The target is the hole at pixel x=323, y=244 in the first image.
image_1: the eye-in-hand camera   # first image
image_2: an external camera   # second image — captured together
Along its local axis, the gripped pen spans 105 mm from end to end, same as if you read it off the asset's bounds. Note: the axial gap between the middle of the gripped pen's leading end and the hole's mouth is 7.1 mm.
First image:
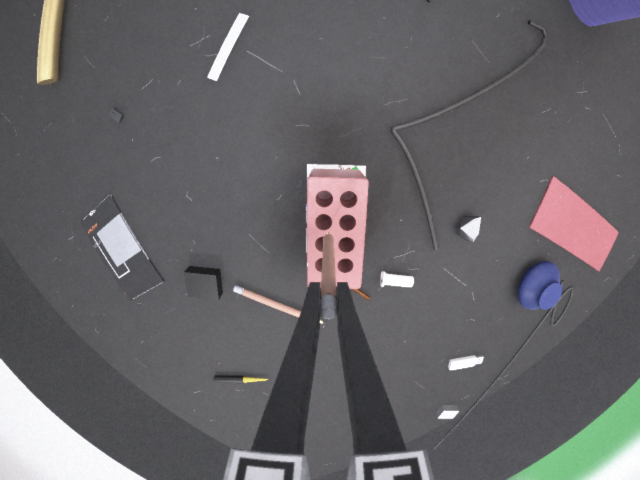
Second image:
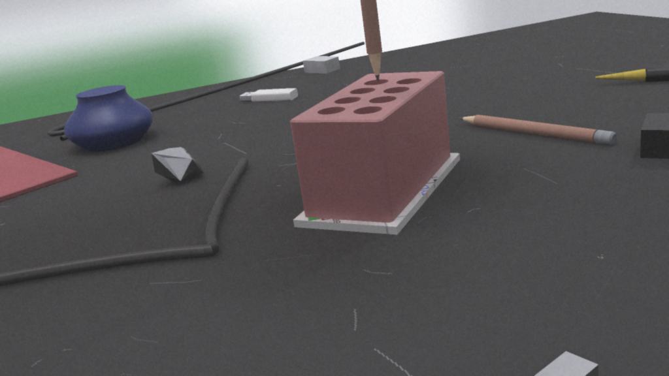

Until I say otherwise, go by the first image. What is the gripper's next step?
Shift the gripped pen 4 mm left and 12 mm away from the camera. Then guide it straight in.
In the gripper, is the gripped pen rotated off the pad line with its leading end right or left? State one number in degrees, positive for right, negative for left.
-0.1
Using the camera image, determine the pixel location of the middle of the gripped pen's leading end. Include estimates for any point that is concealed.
(328, 232)
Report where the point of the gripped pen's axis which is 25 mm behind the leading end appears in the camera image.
(328, 244)
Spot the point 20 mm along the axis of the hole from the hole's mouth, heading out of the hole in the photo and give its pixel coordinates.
(322, 255)
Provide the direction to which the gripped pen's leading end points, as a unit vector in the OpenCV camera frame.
[0.00, -0.33, 0.94]
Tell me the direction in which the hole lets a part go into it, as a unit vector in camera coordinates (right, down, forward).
[0.00, -0.35, 0.94]
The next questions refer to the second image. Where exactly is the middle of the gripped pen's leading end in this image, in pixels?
(378, 81)
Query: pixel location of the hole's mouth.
(396, 90)
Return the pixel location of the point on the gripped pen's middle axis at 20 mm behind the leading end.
(373, 39)
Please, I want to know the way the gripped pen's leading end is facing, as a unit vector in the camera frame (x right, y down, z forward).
[0.14, 0.92, 0.37]
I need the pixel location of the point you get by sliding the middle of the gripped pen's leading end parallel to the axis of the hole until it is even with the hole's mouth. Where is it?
(379, 96)
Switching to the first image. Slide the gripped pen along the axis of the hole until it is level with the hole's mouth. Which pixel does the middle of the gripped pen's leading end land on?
(328, 229)
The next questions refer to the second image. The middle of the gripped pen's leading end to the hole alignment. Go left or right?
right
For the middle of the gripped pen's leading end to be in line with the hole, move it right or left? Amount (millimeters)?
right, 8 mm
